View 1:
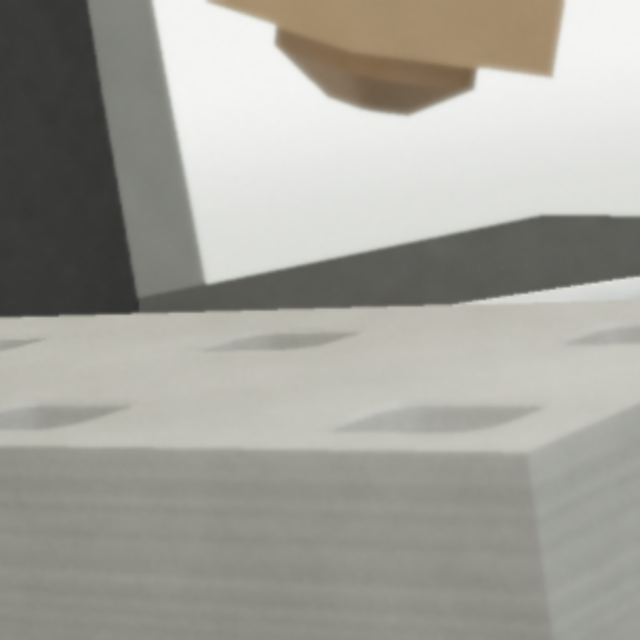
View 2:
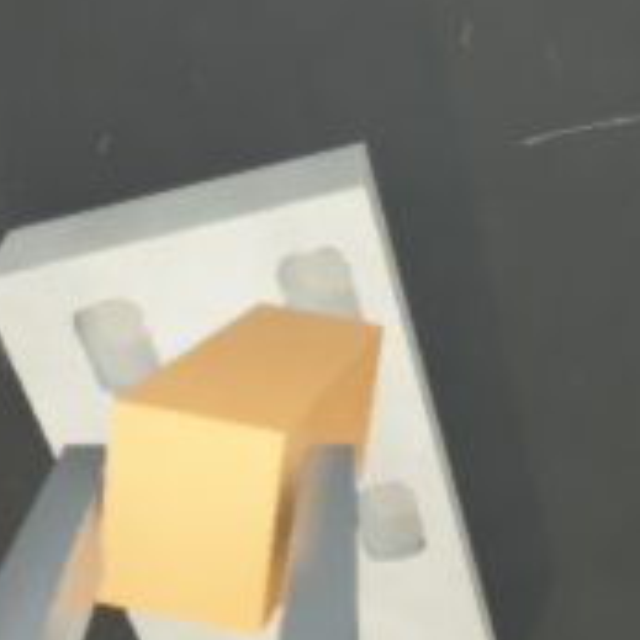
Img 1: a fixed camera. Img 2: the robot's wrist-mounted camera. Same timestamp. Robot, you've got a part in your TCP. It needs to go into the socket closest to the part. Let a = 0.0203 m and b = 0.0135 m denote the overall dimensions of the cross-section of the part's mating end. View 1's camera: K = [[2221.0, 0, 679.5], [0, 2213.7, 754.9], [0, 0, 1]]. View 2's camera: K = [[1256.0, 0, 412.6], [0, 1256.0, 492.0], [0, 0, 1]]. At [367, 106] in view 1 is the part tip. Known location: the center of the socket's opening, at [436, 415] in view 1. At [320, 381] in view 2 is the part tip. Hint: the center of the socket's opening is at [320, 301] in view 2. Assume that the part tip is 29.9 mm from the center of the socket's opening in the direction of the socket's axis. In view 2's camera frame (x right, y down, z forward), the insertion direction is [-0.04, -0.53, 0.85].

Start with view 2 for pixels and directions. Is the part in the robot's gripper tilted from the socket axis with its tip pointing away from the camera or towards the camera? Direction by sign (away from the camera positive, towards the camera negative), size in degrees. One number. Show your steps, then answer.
Tip at [320, 381]
50 mm back along its center line: [240, 465]
If it were straight, that would be at [311, 538]
The difference has a component of 60.6 px towards the camera
At about 5.82 px/mm, that's 60.6 / 5.82 = 10.4 mm
Its rear end leans asin(10.4 / 50) = 12° that way, so its tip points away from the camera
Answer: 12
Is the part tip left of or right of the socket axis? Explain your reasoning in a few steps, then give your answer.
Tip at [320, 381], socket at [320, 301]
Gap along the axis ≈ 29.9 mm
Pushed straight in, it lands at [324, 313]
Its miss has a component of 4.1 px right
Scale that way ≈ 5.03 px/mm
Offset = 4.1 / 5.03 = 0.8 mm
Answer: Right
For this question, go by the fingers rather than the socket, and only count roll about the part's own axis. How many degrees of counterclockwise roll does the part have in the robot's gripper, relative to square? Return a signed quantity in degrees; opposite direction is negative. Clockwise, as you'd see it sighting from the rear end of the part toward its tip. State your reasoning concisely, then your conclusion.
Across its tip, its midline runs from [305, 378] to [335, 384]
Square in the fingers, that would run from [304, 381] to [335, 382]
So it's rolled about 9° clockwise
Answer: -9
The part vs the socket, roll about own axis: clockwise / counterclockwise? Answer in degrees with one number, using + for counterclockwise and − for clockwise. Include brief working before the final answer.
Across its tip, its midline runs from [305, 378] to [335, 384]
Matched to the socket, that would run from [305, 384] to [335, 379]
So it's rolled about 21° clockwise
Answer: -21
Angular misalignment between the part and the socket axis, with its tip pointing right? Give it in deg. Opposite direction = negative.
12
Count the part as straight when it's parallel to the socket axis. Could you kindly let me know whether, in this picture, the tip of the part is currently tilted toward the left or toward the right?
The tip is tilted toward the right.
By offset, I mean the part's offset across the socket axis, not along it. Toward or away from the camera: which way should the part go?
Toward the camera
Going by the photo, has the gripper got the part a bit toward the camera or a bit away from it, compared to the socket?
A bit away from the camera, 2.5 mm.
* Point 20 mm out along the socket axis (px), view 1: [405, 211]
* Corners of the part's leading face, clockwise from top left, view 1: [319, 95], [370, 101], [416, 118], [364, 112]
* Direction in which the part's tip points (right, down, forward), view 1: [-0.19, 0.92, 0.35]
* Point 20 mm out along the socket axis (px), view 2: [317, 345]
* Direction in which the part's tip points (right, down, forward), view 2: [0.16, -0.32, 0.93]
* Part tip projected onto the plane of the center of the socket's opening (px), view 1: [415, 414]
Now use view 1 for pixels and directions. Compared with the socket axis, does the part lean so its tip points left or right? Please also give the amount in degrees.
Left, 17 degrees
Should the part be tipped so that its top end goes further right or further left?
left
